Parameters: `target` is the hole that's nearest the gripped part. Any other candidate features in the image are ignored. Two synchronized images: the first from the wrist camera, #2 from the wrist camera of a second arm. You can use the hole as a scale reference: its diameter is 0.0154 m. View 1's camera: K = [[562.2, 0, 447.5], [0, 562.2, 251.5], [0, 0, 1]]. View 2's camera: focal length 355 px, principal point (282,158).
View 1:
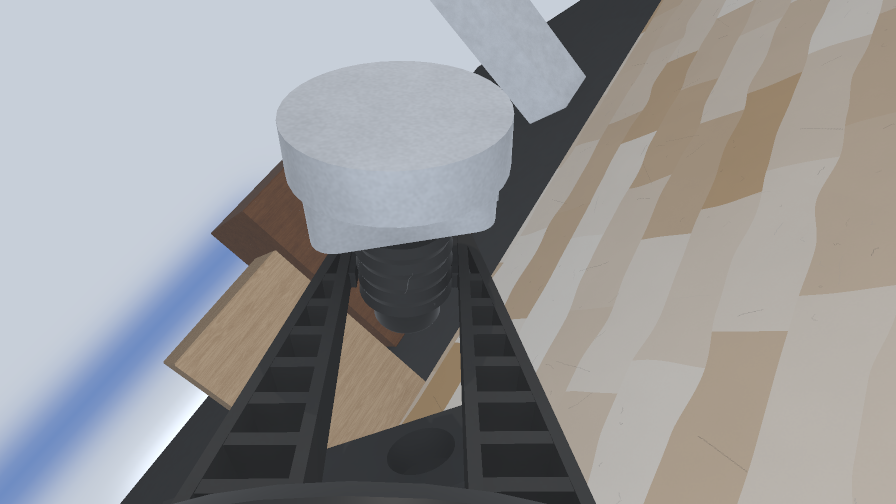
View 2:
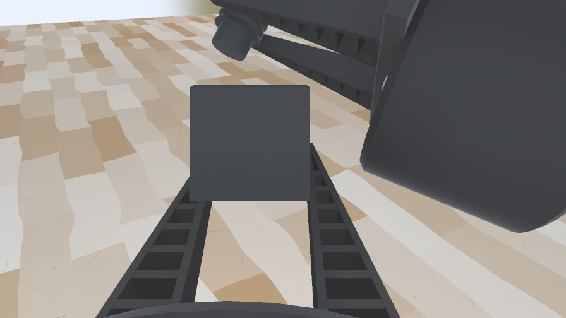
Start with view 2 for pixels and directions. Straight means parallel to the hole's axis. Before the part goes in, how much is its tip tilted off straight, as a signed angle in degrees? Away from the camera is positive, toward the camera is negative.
-5°
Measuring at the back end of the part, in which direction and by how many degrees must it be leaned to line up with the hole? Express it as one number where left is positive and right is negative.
+26°
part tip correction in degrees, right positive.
26
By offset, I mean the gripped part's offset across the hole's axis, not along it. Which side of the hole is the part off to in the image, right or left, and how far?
Left, 13 mm
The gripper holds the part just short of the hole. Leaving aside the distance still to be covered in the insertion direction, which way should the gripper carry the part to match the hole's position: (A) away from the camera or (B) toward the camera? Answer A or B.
B
